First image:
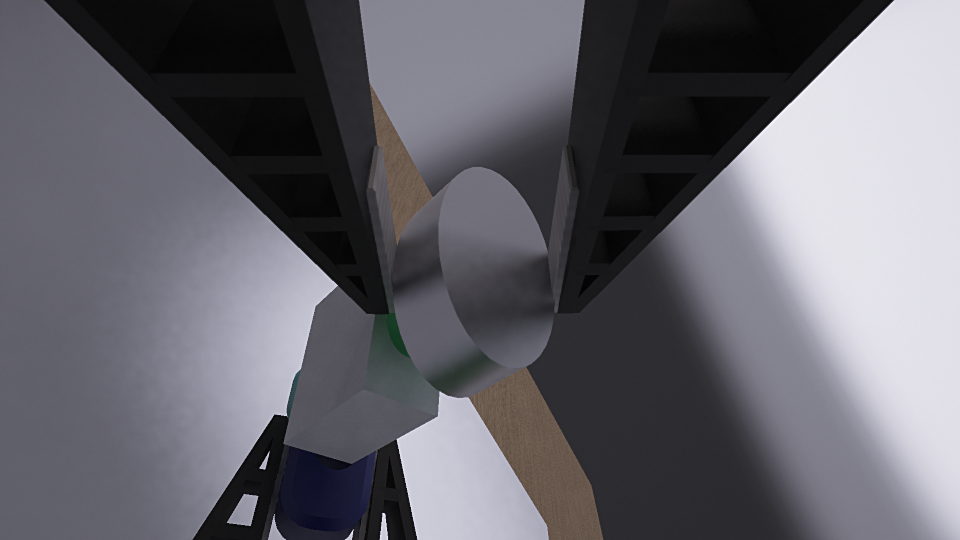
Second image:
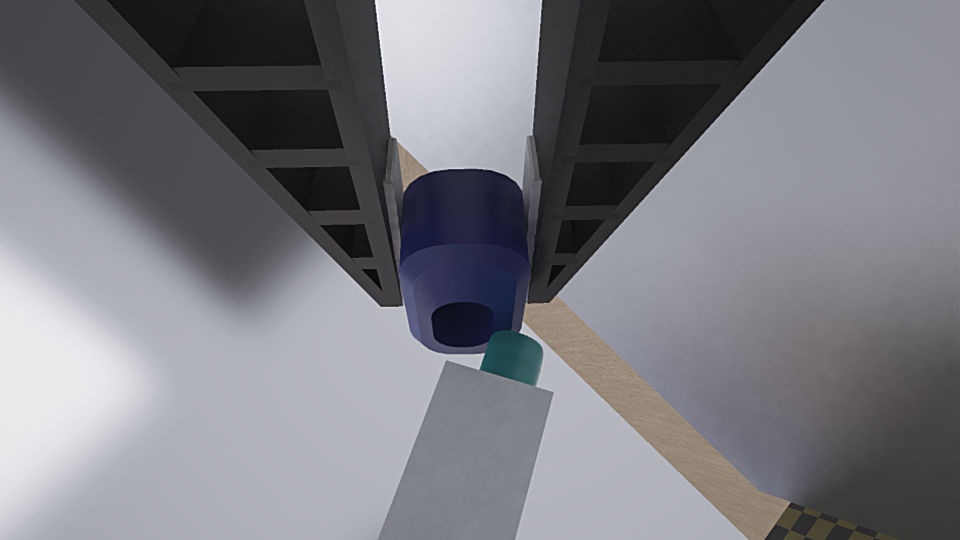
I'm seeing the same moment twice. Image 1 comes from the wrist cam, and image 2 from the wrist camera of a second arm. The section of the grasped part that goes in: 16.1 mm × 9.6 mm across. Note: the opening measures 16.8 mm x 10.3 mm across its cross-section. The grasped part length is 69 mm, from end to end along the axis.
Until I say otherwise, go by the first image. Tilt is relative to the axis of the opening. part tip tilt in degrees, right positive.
-19
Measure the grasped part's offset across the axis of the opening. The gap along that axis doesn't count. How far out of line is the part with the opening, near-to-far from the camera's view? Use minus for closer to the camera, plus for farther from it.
+5 mm
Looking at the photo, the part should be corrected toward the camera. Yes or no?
Yes
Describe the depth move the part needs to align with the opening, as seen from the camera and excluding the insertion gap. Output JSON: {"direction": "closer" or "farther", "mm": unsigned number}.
{"direction": "closer", "mm": 5}
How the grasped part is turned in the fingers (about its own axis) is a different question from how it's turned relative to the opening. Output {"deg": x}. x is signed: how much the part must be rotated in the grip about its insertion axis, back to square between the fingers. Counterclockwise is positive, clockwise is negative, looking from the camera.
{"deg": 2}
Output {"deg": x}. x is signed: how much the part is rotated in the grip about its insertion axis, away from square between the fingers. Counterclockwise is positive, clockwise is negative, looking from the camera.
{"deg": -2}
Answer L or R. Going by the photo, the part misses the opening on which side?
L
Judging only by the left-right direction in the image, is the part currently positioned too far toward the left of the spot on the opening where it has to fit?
Yes
